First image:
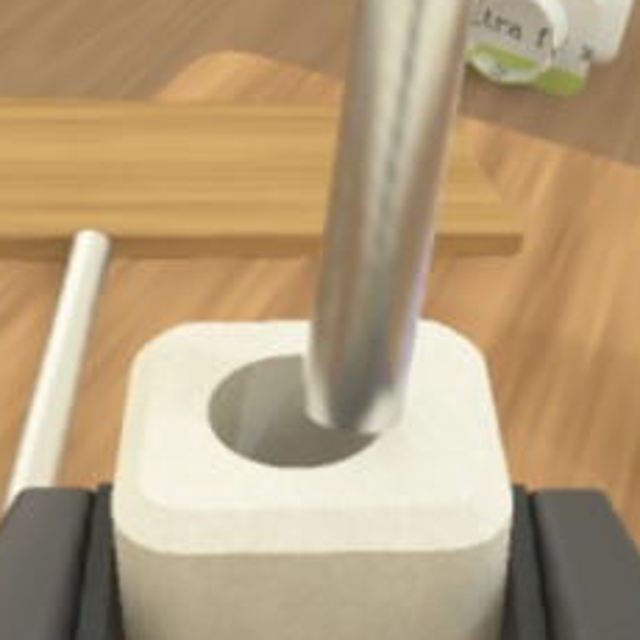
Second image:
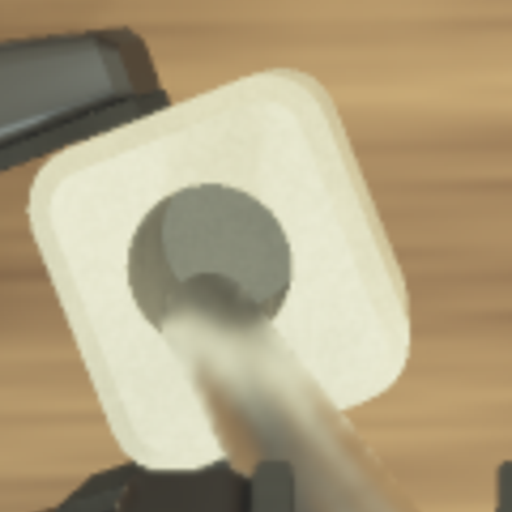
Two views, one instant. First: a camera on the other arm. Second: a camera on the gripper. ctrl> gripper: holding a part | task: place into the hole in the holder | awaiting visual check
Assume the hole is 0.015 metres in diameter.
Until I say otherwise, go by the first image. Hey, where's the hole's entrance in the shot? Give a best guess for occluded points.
x=297, y=408
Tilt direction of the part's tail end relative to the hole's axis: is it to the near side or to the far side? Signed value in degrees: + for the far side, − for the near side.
10
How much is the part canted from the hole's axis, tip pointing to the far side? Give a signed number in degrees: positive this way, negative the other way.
-10
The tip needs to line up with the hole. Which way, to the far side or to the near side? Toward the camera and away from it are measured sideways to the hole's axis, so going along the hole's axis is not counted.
Far side
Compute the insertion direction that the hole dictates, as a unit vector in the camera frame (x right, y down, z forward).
[0.01, 0.86, 0.51]
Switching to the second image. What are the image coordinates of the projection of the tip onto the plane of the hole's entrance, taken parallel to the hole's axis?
x=210, y=318
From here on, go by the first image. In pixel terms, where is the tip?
x=350, y=405
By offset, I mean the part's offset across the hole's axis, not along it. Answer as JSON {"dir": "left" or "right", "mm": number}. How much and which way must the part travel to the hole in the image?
{"dir": "left", "mm": 4.3}
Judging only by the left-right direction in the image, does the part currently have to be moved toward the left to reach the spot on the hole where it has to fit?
Yes
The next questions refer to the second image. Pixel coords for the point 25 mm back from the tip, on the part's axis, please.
x=249, y=383
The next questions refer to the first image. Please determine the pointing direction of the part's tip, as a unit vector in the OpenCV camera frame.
[-0.13, 0.93, 0.35]
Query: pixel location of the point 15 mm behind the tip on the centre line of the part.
x=377, y=236
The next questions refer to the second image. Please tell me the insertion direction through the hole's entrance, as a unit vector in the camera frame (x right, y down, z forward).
[0.01, 0.01, 1.00]
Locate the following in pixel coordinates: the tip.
x=208, y=320
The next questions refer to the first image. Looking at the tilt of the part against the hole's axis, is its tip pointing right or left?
Left
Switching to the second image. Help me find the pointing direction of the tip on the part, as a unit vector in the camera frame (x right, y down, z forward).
[-0.20, -0.06, 0.98]
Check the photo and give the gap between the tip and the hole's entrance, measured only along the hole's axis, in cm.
0.16 cm
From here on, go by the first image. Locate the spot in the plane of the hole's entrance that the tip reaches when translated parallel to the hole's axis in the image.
x=350, y=420
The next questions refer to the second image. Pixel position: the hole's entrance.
x=209, y=266
